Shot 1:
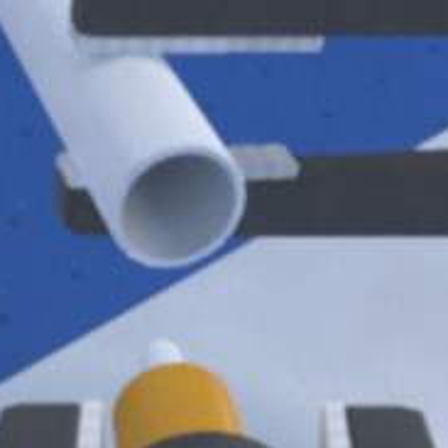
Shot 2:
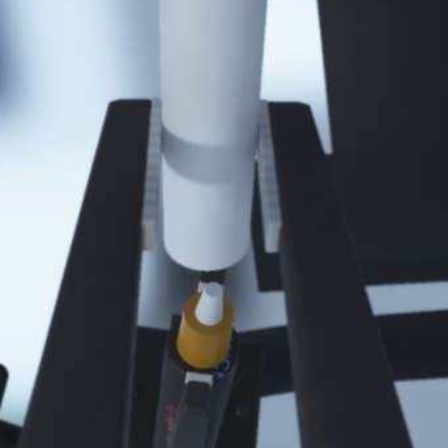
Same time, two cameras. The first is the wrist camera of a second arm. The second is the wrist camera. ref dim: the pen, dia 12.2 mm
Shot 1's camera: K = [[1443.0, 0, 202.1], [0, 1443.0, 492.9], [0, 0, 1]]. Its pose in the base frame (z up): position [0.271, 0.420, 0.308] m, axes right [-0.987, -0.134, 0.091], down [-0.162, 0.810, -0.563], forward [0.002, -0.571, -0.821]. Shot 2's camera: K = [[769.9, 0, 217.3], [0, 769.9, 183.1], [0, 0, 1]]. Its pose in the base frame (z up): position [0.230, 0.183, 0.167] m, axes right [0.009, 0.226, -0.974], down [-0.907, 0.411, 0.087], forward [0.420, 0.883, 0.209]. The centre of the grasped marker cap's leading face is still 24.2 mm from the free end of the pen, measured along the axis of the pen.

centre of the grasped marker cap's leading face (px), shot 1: [179, 208]
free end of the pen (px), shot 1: [159, 357]
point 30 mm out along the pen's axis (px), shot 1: [126, 213]
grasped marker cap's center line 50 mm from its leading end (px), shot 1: [60, 12]
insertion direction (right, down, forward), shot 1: [0.15, 0.60, -0.78]
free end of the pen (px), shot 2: [213, 289]
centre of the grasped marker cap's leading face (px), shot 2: [206, 241]
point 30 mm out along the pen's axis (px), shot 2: [230, 201]
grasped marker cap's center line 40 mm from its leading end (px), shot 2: [212, 43]
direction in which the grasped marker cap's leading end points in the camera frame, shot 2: [-0.03, 0.76, 0.64]
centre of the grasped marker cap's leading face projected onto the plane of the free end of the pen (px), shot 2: [195, 308]
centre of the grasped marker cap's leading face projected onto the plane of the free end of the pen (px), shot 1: [213, 324]
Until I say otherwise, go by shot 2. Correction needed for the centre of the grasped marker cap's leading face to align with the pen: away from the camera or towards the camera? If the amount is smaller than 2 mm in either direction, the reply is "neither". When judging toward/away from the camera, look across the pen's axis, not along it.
away
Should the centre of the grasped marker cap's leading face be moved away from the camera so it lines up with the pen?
yes
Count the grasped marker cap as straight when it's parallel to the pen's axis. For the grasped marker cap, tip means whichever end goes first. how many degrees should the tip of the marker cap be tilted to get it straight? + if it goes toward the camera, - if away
-10°
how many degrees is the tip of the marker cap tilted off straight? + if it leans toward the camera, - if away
+10°
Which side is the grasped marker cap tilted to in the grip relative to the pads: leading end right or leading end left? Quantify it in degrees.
0°
